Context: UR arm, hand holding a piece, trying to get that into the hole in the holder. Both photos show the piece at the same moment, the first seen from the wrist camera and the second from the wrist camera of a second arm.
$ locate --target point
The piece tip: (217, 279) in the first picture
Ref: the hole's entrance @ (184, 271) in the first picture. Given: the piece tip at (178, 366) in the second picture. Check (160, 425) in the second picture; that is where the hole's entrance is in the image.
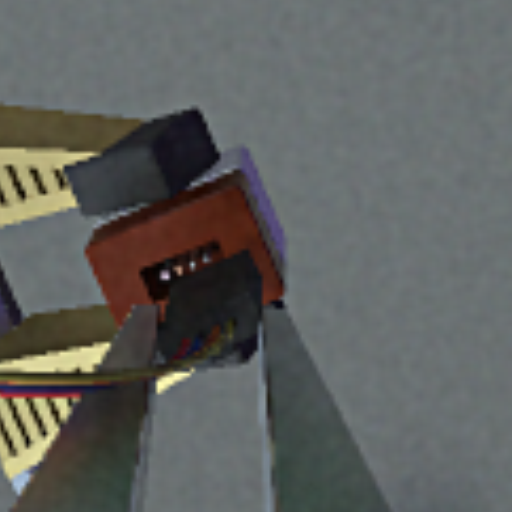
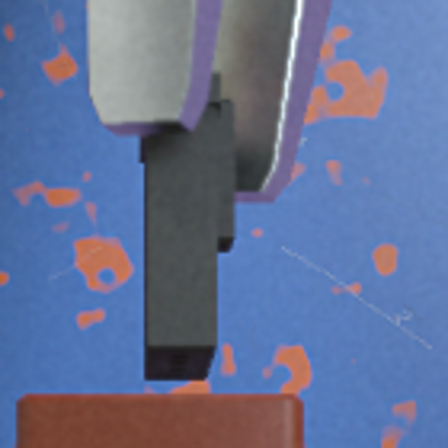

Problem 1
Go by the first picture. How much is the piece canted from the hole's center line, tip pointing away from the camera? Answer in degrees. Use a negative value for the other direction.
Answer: 0
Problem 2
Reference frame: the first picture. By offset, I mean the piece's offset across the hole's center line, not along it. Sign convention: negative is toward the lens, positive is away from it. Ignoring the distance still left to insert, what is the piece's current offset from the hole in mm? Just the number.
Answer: -1
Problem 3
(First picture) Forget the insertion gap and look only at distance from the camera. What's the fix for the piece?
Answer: Move it away from the camera.
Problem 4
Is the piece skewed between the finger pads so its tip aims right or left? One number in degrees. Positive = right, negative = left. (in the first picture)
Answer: 3
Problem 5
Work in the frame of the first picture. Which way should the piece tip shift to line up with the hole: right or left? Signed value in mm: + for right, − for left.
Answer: -4
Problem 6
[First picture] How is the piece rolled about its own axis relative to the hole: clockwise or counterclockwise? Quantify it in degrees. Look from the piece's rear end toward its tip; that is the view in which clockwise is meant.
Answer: counterclockwise, 2°
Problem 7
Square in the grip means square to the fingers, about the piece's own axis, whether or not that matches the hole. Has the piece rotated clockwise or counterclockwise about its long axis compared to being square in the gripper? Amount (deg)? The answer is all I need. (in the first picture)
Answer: counterclockwise, 27°
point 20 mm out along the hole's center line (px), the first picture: (171, 327)
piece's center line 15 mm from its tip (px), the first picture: (210, 322)
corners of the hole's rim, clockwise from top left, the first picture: (138, 270), (217, 238), (231, 272), (152, 304)
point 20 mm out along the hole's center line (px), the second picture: (160, 121)
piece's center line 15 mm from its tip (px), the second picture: (178, 148)
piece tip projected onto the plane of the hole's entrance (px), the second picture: (178, 436)
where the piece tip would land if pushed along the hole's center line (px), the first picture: (219, 267)
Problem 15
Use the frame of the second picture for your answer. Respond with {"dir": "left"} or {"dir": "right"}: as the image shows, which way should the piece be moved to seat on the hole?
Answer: {"dir": "left"}
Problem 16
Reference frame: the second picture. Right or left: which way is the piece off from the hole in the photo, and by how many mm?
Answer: Right, 1 mm
